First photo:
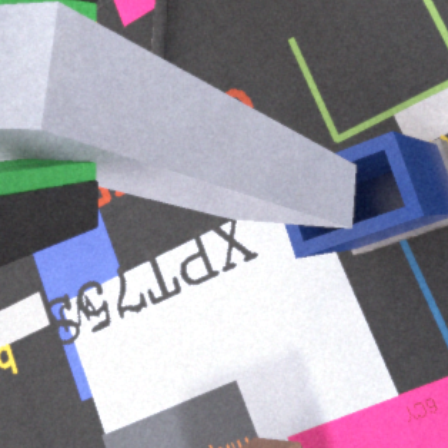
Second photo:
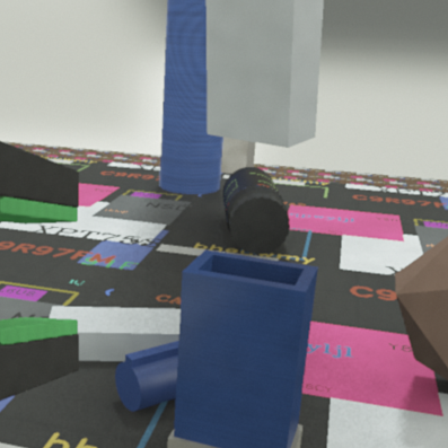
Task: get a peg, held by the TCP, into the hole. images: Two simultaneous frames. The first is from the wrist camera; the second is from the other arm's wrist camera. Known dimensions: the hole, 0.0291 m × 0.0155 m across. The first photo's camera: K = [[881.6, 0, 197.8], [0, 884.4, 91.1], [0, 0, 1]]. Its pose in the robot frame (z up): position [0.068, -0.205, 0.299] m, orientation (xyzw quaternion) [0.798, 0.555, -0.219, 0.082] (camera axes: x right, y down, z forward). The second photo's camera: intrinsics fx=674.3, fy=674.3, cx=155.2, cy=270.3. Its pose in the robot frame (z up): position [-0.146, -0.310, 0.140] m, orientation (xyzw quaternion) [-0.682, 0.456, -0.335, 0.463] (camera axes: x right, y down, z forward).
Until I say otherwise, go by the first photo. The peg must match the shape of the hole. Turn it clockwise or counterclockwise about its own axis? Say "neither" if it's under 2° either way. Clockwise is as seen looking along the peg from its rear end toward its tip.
Counterclockwise
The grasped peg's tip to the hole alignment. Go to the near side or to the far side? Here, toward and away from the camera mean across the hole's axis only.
Far side
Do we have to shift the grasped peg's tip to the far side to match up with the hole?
Yes
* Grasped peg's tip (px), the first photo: (294, 193)
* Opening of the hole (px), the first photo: (343, 196)
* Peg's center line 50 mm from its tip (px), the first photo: (197, 157)
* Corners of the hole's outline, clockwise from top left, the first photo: (285, 186), (384, 149), (405, 206), (303, 241)
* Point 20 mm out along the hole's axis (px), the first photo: (319, 195)
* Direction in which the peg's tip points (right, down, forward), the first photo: [0.43, 0.22, 0.87]
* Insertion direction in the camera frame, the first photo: [0.44, 0.11, 0.89]
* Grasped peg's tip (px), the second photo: (260, 135)
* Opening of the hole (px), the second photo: (251, 269)
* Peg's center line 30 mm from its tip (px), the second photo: (262, 23)
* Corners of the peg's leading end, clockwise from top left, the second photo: (207, 134), (235, 124), (315, 137), (288, 147)
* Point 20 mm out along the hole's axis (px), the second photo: (257, 205)
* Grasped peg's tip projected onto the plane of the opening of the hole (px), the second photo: (248, 268)
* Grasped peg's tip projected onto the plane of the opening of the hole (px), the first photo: (346, 194)
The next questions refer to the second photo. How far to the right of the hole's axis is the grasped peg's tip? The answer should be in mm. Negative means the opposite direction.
-1.0
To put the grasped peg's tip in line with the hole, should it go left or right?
Right
